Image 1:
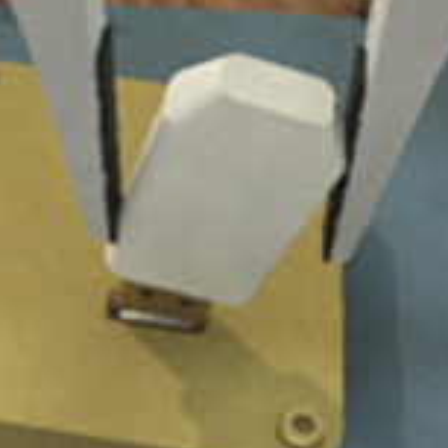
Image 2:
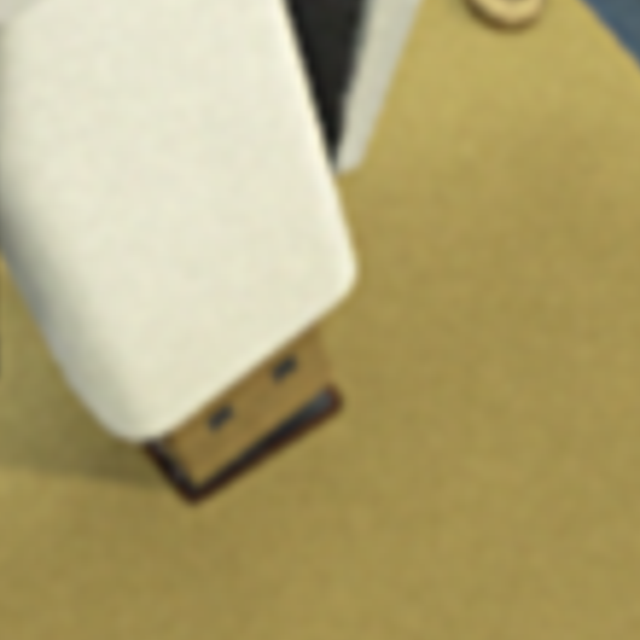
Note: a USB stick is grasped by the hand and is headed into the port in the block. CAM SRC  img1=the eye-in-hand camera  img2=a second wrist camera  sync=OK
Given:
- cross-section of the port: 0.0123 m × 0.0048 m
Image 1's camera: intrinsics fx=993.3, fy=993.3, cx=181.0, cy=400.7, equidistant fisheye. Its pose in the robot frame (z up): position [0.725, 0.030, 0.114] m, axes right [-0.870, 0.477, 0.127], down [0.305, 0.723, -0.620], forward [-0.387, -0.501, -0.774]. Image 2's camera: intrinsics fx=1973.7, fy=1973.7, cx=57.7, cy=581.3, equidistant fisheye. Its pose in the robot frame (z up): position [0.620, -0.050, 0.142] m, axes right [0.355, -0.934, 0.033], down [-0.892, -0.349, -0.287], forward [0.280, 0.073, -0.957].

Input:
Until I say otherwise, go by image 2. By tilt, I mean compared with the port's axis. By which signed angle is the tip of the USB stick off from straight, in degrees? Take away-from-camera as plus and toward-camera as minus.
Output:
-2°
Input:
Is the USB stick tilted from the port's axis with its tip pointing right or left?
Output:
right
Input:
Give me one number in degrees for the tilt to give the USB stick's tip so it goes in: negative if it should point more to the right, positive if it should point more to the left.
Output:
+19°
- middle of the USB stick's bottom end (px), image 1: [158, 301]
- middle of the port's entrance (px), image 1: [157, 310]
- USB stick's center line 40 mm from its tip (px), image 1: [253, 133]
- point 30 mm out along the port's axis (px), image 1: [186, 132]
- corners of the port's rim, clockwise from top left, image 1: [115, 291], [203, 305], [200, 330], [110, 315]
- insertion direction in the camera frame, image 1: [-0.13, 0.62, 0.77]
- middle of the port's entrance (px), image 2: [243, 422]
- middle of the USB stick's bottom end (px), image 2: [247, 413]
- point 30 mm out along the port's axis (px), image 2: [310, 221]
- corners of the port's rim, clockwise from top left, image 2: [150, 441], [294, 349], [335, 403], [191, 496]
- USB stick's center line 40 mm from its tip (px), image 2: [96, 36]
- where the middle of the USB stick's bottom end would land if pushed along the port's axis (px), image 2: [244, 422]
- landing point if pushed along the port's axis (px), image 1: [157, 310]
